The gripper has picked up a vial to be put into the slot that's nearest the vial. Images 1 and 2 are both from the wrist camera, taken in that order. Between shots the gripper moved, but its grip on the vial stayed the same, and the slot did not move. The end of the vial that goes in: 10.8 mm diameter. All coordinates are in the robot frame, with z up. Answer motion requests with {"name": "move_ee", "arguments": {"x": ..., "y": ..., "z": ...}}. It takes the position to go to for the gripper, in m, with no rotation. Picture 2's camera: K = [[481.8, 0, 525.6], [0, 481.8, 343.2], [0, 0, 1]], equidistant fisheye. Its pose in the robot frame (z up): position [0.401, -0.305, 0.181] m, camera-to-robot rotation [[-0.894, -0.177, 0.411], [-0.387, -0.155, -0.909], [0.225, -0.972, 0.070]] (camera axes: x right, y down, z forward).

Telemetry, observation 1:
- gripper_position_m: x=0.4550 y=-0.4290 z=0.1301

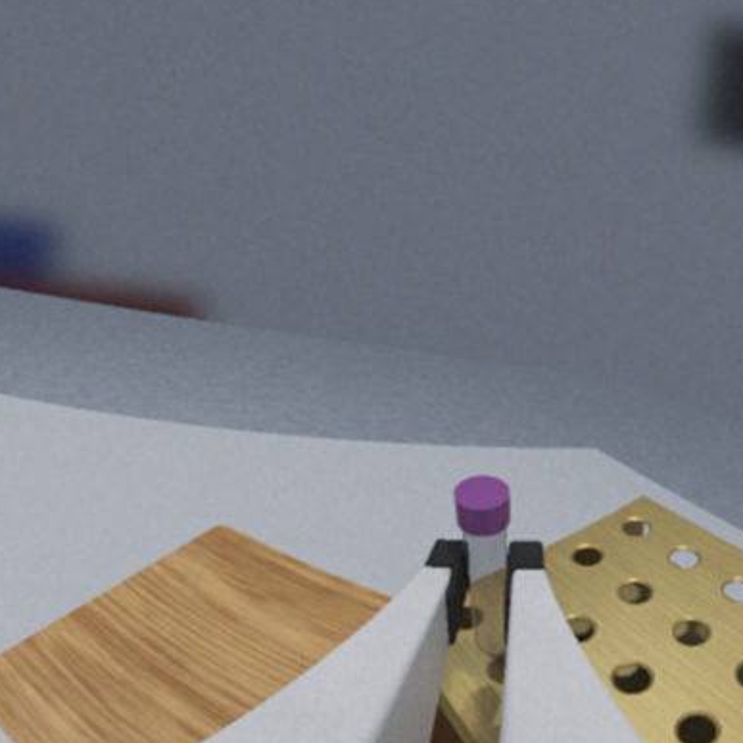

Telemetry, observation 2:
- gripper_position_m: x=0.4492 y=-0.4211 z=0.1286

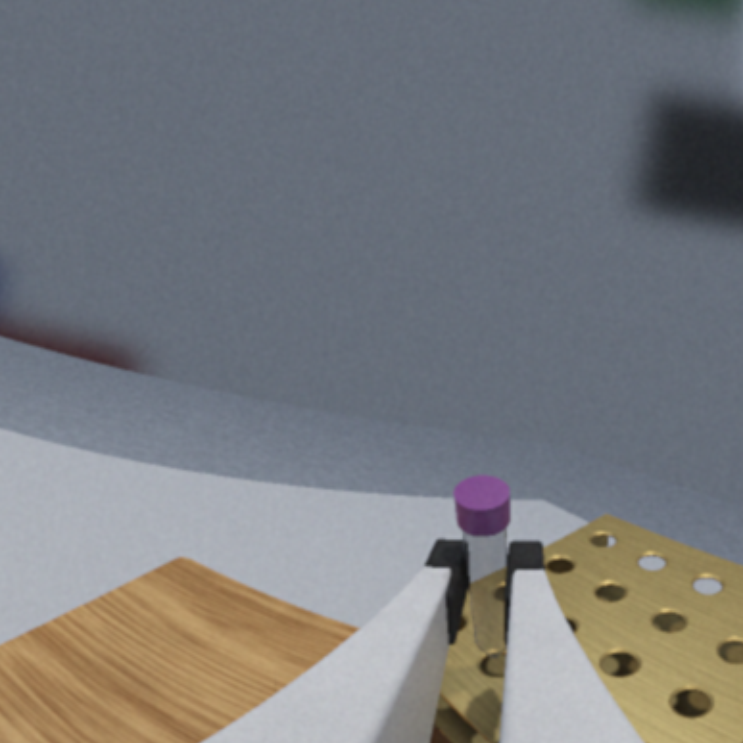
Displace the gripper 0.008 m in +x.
{"name": "move_ee", "arguments": {"x": 0.4572, "y": -0.4211, "z": 0.1286}}
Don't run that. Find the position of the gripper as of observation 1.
x=0.4550 y=-0.4290 z=0.1301
